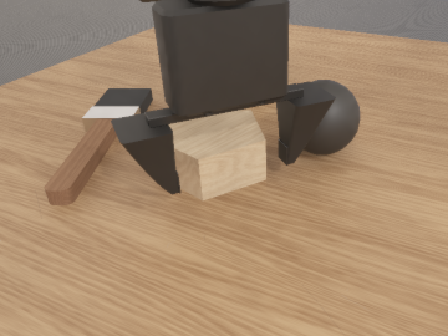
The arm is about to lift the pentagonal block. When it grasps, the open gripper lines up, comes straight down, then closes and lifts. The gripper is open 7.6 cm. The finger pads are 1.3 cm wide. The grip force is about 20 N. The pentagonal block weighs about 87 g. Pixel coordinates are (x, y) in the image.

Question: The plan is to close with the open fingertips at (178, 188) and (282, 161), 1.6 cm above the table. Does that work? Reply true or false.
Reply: true
